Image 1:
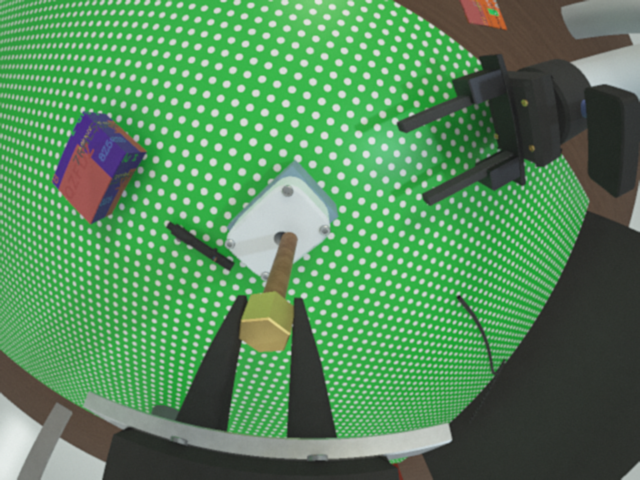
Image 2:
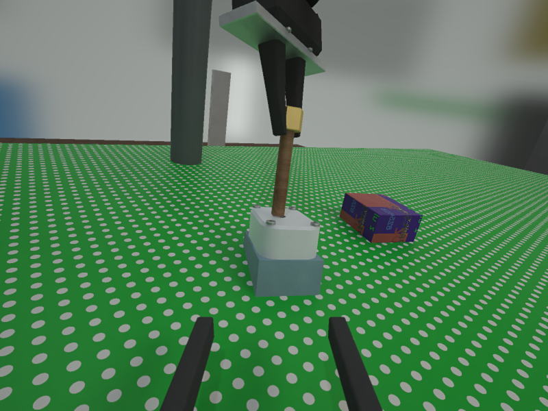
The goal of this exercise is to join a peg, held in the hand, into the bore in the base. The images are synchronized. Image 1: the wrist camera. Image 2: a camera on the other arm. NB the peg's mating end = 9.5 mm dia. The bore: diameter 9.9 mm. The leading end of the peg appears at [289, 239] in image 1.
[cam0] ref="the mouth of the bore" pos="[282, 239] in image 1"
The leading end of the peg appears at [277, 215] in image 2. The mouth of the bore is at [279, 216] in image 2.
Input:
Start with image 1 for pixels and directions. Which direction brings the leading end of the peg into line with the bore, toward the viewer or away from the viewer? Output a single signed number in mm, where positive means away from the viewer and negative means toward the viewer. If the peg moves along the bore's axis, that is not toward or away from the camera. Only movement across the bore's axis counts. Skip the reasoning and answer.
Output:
+2

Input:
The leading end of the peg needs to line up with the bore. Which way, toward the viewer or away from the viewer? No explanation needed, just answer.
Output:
away

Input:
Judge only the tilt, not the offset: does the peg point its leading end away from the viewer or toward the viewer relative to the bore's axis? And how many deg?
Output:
1 deg toward

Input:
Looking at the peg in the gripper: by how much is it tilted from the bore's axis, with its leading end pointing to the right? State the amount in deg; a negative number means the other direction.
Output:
+2

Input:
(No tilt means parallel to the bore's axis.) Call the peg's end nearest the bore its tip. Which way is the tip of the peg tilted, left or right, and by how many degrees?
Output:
Right, 2 degrees
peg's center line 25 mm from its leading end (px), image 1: [283, 262]
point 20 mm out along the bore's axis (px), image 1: [277, 256]
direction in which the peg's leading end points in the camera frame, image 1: [0.06, -0.45, 0.89]
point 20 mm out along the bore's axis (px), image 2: [282, 188]
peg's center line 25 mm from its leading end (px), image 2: [281, 179]
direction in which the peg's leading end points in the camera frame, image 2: [-0.11, 0.98, 0.14]
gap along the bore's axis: 2 mm
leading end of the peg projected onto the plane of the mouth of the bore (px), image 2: [277, 217]
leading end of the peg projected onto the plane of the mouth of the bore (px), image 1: [290, 237]
